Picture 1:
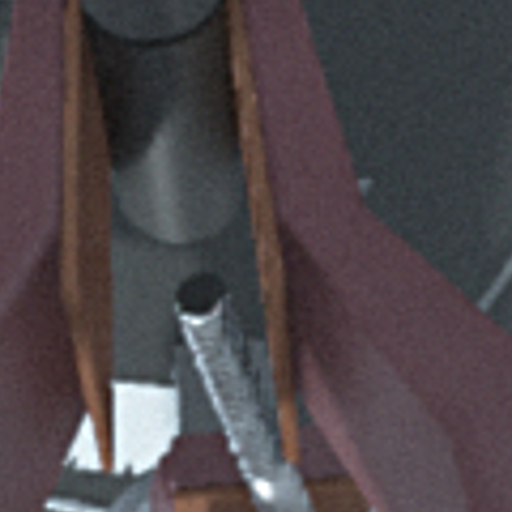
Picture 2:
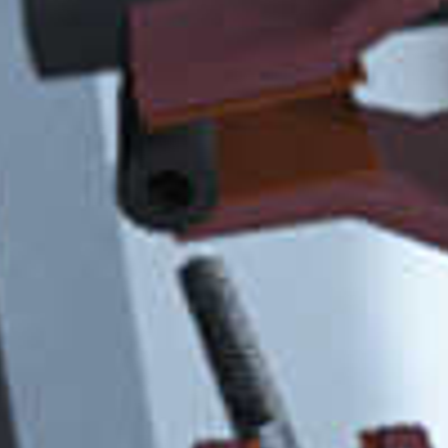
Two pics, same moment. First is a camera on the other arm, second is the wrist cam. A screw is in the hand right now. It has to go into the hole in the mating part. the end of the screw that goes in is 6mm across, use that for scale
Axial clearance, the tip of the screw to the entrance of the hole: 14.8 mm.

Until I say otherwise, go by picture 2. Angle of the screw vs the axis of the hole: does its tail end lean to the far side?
Yes

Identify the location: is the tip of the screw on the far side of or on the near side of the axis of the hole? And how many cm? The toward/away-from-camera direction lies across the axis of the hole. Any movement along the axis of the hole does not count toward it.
0.0 cm
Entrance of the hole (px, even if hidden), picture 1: [179, 177]
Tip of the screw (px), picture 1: [199, 294]
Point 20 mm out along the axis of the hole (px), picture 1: [196, 290]
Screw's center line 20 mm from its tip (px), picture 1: [254, 433]
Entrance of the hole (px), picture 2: [167, 192]
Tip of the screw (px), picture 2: [199, 268]
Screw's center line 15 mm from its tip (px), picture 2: [240, 375]
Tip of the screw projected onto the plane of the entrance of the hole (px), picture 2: [194, 190]
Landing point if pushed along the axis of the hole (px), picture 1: [187, 208]

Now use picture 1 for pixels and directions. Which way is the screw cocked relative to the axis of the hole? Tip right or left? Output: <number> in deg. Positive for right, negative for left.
-11

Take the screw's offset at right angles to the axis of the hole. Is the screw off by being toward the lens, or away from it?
Toward the lens, 3 mm.

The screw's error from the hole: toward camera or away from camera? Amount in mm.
Toward camera, 3 mm.
